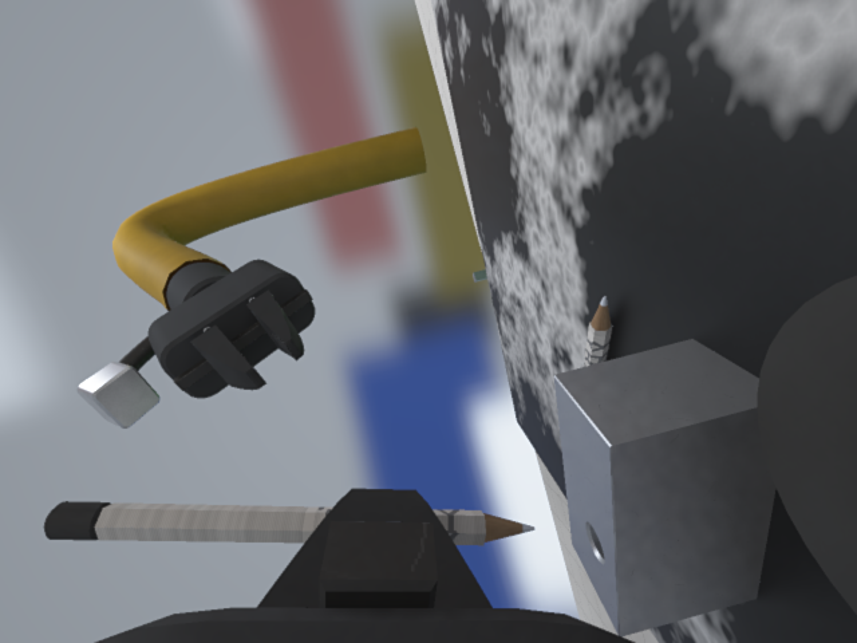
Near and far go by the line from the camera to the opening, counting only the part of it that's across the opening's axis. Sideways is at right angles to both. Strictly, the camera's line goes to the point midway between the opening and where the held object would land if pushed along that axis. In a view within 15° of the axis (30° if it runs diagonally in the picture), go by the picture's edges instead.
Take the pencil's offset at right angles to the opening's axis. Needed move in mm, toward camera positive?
-8.7 mm
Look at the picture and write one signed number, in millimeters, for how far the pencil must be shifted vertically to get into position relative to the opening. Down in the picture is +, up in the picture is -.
+6.2 mm
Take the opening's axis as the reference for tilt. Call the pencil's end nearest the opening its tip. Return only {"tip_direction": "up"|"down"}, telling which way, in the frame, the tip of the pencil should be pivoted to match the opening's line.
{"tip_direction": "up"}
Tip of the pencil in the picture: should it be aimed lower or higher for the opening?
higher
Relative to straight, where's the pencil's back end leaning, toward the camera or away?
It's leaning toward the camera.
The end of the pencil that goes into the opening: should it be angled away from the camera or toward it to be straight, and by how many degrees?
Toward the camera, 11.7°
